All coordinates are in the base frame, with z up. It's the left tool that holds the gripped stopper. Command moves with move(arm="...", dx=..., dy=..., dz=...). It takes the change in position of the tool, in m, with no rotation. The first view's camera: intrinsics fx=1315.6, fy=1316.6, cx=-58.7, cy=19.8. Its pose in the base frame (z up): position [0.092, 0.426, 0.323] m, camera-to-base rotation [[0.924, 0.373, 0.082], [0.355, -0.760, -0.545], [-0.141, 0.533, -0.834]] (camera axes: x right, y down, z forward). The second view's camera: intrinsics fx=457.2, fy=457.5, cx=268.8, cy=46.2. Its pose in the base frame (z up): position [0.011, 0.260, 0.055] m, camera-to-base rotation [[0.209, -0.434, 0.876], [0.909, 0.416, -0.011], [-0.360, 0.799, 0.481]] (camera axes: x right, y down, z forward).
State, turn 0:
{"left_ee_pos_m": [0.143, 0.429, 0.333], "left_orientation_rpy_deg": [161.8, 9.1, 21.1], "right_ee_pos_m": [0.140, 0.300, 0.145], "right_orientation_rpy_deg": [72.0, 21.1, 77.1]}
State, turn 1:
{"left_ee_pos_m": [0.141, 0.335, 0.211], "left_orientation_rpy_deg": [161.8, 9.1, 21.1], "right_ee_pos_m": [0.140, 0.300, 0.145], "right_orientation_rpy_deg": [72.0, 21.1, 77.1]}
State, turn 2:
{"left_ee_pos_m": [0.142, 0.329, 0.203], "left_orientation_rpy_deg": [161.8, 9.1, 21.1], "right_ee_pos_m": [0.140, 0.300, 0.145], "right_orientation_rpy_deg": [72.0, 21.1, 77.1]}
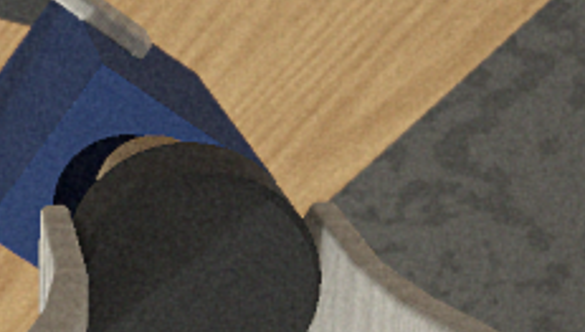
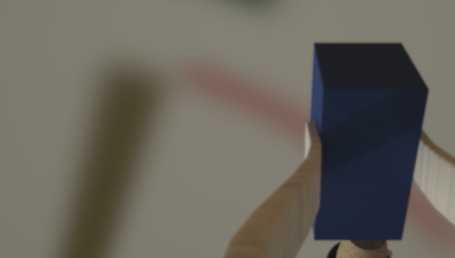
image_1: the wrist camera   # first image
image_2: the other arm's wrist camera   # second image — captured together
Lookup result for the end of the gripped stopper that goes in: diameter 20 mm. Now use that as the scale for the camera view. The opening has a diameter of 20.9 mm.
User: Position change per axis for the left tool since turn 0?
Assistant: [-0.001, -0.100, -0.130]

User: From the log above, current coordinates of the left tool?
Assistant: [0.142, 0.329, 0.203]
